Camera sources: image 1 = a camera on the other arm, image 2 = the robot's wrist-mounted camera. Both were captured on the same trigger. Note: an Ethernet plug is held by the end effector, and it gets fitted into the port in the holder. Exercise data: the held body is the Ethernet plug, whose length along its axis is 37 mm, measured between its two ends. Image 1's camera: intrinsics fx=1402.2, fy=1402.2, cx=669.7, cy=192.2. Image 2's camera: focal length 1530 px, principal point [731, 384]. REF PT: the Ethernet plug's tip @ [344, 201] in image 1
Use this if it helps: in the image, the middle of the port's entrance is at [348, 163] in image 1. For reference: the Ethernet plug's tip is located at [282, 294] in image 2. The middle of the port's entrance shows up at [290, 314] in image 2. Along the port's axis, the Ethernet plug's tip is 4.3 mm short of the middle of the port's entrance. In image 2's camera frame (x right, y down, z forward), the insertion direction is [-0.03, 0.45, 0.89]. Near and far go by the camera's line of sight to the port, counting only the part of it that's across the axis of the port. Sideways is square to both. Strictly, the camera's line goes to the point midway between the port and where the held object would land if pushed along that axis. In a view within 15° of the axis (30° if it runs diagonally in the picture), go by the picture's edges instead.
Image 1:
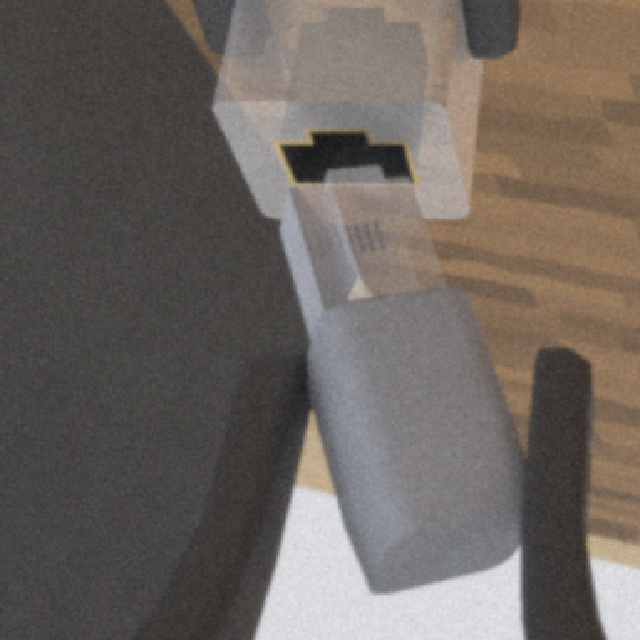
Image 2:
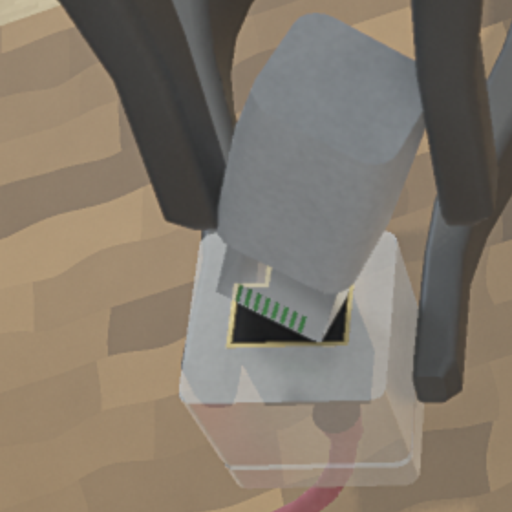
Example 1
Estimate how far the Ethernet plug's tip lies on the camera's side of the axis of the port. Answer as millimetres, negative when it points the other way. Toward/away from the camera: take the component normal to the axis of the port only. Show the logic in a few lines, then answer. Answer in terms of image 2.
Image 2: leading end at [282, 294], port at [290, 314]
Image 1: leading end at [344, 201], port at [348, 163]
Let g be the gap along the axis, d the offset away from image 2's camera, and s the offset to the right in image 2
s ≈ 0.1 mm
In image 2 it looks 2.2 mm out along the axis: 0.54 g + 0.84 d = 2.2
In image 1 it looks 3.6 mm out along the axis: 0.84 g - 0.4 d - 0.36 s = 3.6
Solving: g = 4.3 mm, d = -0.1 mm
Answer: +0.1
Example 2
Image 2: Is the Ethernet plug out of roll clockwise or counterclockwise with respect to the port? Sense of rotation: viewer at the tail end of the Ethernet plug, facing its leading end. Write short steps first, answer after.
Across its leading end, its midline runs from [230, 269] to [333, 320]
Matched to the port, that would run from [224, 285] to [338, 304]
So it's rolled about 20° clockwise
Answer: clockwise
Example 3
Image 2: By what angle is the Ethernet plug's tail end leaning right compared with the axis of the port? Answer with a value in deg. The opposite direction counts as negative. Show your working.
Leading end at [282, 294]
30 mm back along its center line: [331, 133]
If it were straight, that would be at [201, 122]
The difference has a component of 113.2 px right
At about 11.56 px/mm, that's 113.2 / 11.56 = 9.8 mm
Its tail end leans asin(9.8 / 30) = 19° that way, so its leading end points left
Answer: +19
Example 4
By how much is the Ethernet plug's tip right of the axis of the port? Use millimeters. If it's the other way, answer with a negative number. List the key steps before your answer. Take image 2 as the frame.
Leading end at [282, 294], port at [290, 314]
Gap along the axis ≈ 4.3 mm
Pushed straight in, it lands at [291, 315]
Its miss has a component of 0.6 px right
Scale that way ≈ 9.57 px/mm
Offset = 0.6 / 9.57 = 0.1 mm
Answer: +0.1
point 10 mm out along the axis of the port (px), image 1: [335, 252]
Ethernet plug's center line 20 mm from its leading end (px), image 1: [399, 378]
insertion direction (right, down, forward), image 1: [0.00, -0.85, 0.53]
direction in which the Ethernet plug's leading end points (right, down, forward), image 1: [-0.36, -0.79, 0.50]
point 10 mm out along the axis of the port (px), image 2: [268, 266]
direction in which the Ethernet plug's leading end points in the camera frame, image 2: [-0.39, 0.43, 0.82]
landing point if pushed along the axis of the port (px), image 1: [349, 164]
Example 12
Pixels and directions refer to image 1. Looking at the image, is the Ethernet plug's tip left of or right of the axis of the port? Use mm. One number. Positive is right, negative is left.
+0.1
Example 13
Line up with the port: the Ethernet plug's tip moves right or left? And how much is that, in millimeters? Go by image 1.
0.1 mm left
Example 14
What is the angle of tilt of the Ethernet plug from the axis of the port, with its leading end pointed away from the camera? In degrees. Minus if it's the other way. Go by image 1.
+6
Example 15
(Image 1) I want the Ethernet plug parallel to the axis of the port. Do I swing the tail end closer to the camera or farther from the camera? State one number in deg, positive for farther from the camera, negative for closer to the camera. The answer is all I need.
+6
